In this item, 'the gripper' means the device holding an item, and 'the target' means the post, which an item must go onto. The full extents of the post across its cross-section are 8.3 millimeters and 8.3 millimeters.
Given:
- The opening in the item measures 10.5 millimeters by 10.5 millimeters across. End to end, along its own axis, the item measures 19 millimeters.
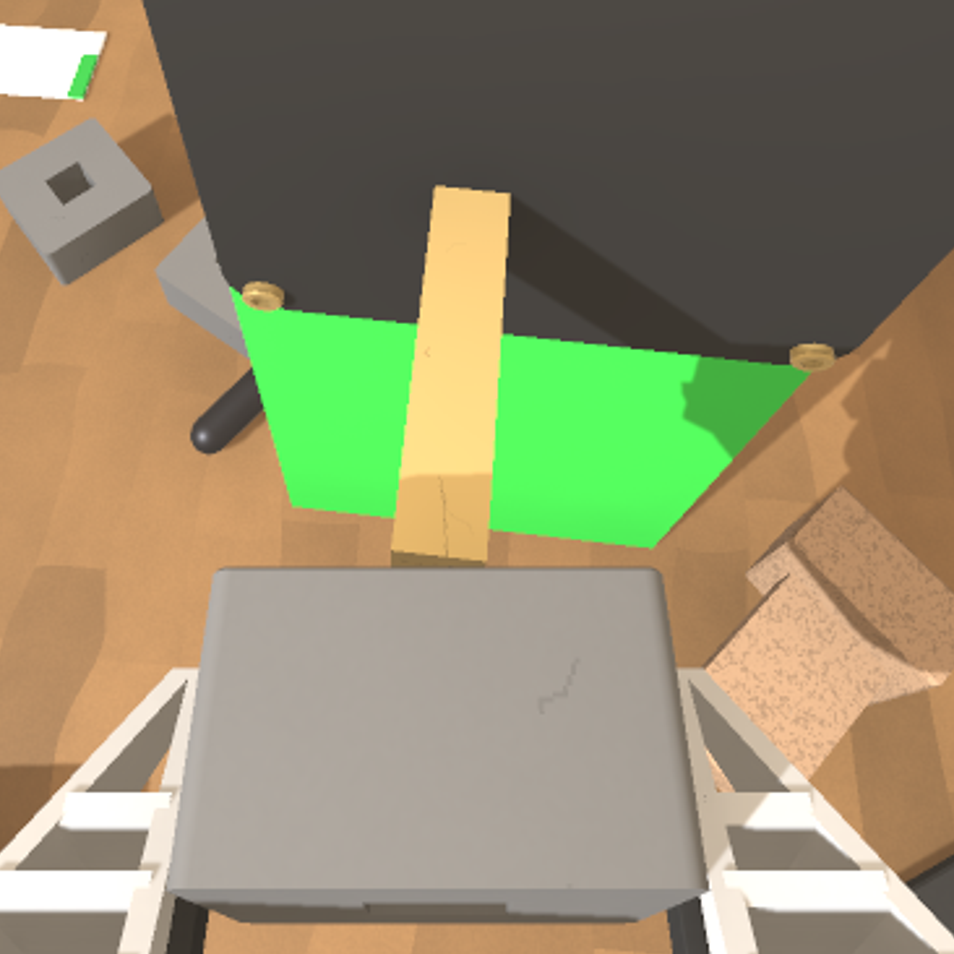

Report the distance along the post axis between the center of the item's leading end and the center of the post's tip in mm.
5.1 mm
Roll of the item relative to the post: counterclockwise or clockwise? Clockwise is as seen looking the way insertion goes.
Counterclockwise
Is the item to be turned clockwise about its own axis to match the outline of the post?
Yes
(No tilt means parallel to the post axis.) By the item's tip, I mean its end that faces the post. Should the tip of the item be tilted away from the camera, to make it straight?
No
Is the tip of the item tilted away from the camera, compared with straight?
Yes
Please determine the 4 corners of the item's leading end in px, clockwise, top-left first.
[210, 564], [665, 564], [607, 678], [268, 678]
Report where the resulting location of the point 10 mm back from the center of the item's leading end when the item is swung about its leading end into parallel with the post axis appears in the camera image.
[425, 769]
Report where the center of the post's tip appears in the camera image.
[436, 566]
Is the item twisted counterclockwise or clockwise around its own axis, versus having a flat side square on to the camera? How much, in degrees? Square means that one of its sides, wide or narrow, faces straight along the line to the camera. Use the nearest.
0°
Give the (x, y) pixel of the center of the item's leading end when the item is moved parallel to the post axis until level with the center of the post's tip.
[443, 566]
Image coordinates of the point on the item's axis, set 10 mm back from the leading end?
[437, 768]
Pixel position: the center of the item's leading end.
[437, 630]
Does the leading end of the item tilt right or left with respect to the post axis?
Left
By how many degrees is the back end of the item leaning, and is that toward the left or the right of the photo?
6°, toward the right.
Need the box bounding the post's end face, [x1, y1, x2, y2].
[390, 550, 486, 582]
